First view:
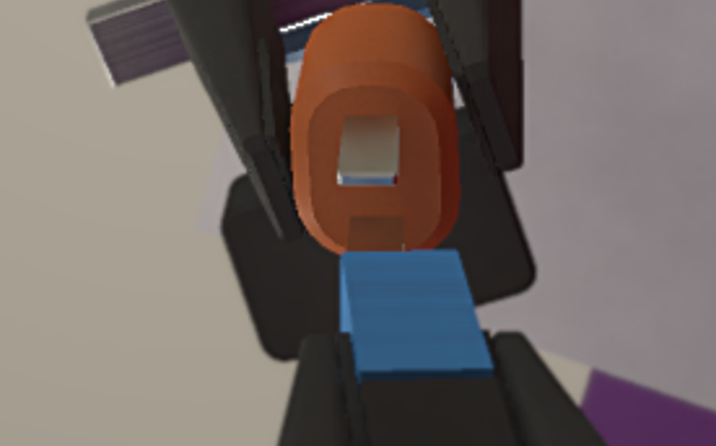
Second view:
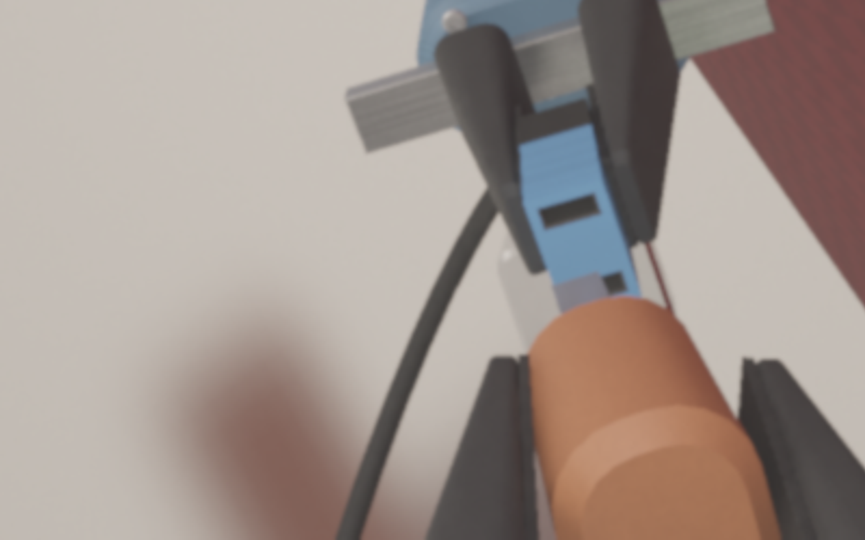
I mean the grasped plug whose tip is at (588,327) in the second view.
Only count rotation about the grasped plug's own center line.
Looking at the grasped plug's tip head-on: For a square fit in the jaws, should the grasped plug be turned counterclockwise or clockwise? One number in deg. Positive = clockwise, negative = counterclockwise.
-16
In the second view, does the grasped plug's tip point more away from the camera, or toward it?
away
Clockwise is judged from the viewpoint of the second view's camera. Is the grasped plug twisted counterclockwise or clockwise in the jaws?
counterclockwise
